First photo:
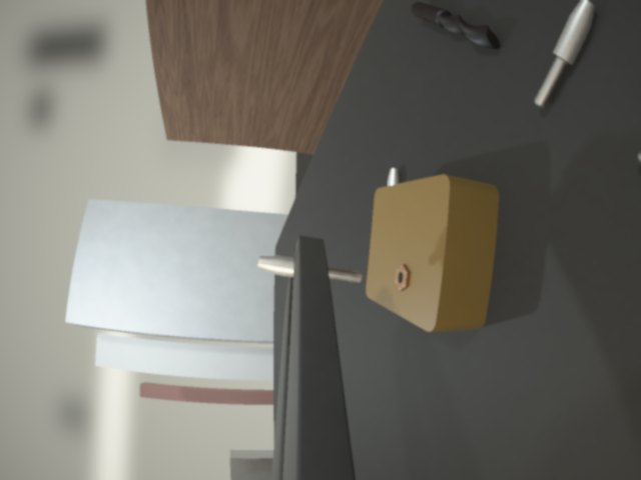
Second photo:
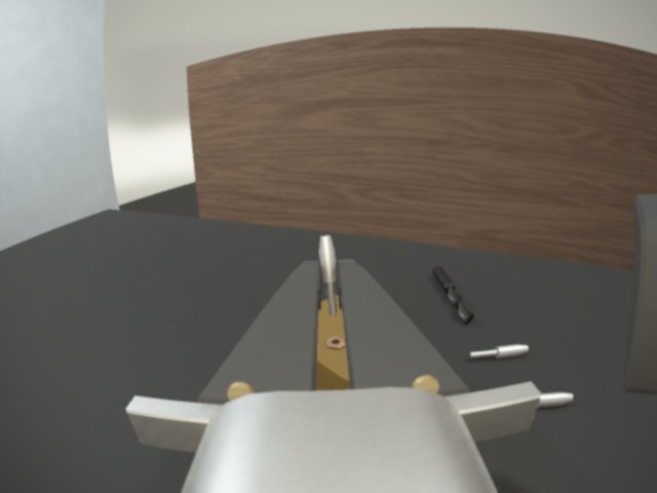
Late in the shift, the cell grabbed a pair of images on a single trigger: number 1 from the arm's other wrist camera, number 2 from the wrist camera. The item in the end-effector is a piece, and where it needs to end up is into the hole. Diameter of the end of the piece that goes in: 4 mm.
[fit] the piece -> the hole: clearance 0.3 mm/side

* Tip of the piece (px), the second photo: (333, 315)
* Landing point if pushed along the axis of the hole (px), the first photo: (400, 279)
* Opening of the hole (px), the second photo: (335, 341)
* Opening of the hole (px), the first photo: (400, 277)
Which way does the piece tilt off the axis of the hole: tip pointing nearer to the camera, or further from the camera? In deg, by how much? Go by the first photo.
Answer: Nearer, 10 degrees
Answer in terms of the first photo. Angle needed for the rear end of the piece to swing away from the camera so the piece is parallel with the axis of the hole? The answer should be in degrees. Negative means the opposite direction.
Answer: -10
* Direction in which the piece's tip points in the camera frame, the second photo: [0.10, 0.98, 0.18]
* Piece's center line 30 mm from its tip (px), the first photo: (283, 265)
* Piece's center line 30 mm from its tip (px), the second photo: (327, 255)
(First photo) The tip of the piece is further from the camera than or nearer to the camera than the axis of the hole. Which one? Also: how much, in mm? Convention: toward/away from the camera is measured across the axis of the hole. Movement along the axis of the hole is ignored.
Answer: Further, 0.4 mm
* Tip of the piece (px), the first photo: (361, 277)
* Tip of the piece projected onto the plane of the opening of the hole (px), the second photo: (334, 342)
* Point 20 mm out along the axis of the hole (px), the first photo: (353, 275)
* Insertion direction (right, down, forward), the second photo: [0.03, 0.93, 0.36]
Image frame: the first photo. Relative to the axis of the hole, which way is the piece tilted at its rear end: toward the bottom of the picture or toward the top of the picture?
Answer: Up
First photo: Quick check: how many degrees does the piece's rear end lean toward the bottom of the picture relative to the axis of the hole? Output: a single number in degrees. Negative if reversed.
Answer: -5
